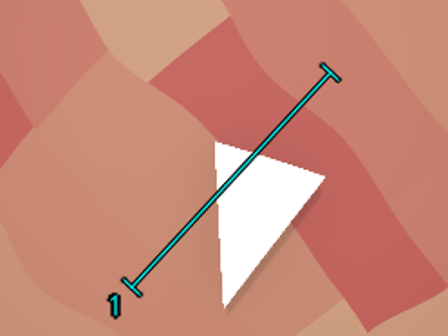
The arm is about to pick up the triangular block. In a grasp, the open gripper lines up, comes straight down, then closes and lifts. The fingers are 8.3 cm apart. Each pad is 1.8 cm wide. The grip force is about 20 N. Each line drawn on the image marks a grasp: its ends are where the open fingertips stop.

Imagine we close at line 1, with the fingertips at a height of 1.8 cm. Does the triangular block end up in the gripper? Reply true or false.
false
